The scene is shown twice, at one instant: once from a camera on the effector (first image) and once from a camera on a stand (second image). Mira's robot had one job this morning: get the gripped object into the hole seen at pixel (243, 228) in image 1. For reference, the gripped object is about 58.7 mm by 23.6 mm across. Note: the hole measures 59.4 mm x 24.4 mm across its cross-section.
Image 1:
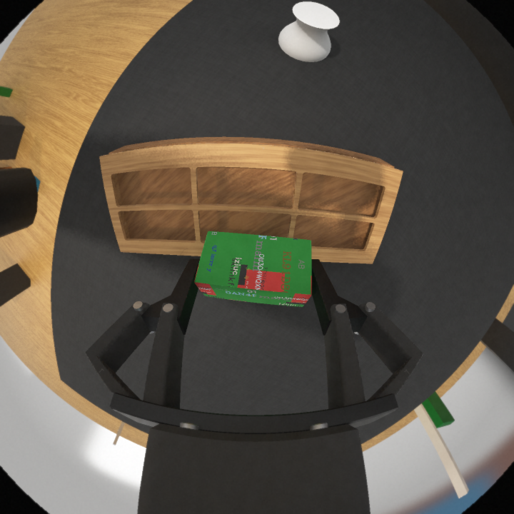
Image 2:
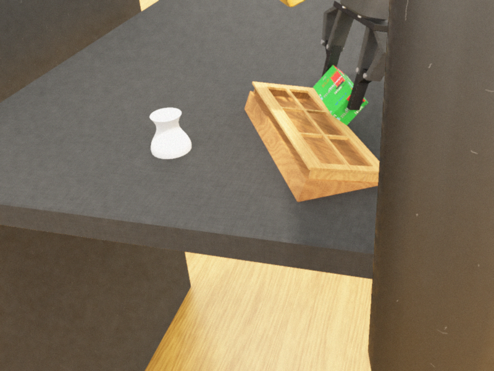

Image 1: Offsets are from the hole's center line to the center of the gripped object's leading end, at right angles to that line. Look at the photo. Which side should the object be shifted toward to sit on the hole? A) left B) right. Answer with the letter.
A

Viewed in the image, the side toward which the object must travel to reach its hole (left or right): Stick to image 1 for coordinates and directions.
Left

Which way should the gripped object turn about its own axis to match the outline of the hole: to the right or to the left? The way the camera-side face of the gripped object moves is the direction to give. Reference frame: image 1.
Right

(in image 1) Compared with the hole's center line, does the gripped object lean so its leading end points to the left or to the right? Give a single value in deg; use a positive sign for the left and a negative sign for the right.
-6

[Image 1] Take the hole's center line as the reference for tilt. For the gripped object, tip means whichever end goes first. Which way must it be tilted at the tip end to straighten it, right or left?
left

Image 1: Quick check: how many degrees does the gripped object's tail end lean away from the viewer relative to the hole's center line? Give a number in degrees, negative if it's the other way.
28

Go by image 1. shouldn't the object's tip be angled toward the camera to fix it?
no

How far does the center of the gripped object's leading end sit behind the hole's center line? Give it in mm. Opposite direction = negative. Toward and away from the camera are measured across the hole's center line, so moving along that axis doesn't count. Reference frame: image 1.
4
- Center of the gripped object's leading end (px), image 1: (258, 246)
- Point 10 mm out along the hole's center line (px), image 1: (243, 236)
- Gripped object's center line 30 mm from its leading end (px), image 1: (252, 294)
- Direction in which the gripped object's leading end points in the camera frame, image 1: [0.12, -0.87, 0.48]
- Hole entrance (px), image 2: (325, 122)
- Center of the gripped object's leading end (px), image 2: (329, 105)
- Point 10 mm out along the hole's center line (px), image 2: (328, 113)
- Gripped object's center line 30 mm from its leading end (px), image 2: (349, 84)
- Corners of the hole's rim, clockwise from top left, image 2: (305, 110), (326, 112), (347, 136), (325, 134)
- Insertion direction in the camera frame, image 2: [-0.19, 0.86, 0.48]
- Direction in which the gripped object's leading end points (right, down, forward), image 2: [-0.63, 0.69, 0.37]
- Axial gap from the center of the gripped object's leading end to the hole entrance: 15 mm
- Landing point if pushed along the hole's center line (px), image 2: (325, 119)
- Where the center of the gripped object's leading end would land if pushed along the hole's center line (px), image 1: (258, 234)

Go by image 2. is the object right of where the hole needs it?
no

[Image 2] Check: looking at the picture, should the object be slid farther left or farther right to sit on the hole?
Farther right
